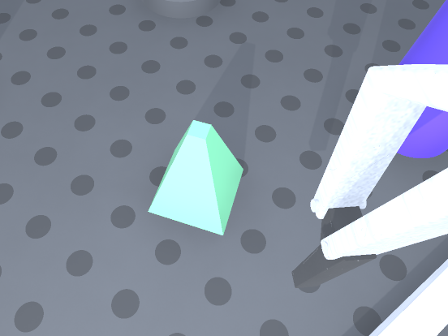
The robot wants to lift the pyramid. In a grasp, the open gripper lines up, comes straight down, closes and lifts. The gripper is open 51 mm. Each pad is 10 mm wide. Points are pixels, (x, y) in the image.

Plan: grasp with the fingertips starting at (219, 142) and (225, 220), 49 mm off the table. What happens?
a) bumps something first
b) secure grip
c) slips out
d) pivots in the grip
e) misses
a
